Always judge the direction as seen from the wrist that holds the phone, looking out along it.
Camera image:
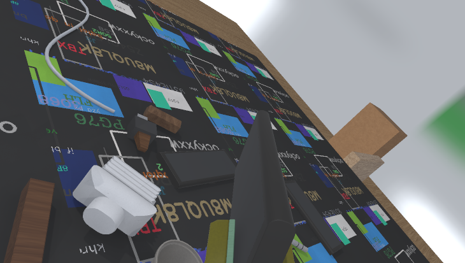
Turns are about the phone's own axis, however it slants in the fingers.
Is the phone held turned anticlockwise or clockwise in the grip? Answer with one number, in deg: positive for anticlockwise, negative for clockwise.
-20

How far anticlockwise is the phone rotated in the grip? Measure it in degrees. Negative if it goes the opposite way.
-20
